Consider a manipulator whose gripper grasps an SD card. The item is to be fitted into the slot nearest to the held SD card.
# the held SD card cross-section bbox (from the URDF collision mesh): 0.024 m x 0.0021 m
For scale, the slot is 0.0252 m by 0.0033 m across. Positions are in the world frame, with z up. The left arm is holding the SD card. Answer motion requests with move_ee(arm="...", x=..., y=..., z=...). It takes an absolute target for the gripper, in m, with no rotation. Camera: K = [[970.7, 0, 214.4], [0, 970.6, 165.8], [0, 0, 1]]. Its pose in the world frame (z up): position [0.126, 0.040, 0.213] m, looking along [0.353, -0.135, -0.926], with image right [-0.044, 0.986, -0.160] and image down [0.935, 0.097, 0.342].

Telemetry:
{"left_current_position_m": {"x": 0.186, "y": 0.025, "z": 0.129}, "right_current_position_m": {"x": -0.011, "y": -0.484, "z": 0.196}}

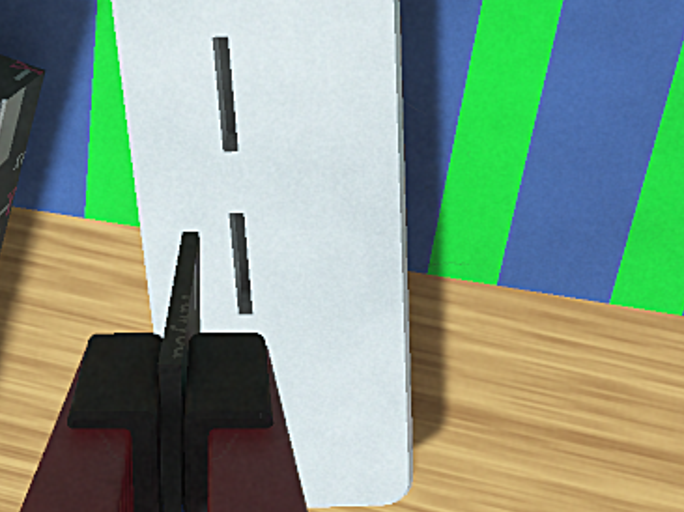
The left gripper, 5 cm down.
move_ee(arm="left", x=0.186, y=0.025, z=0.079)

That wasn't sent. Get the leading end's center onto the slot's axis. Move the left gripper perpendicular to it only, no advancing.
move_ee(arm="left", x=0.182, y=0.023, z=0.129)
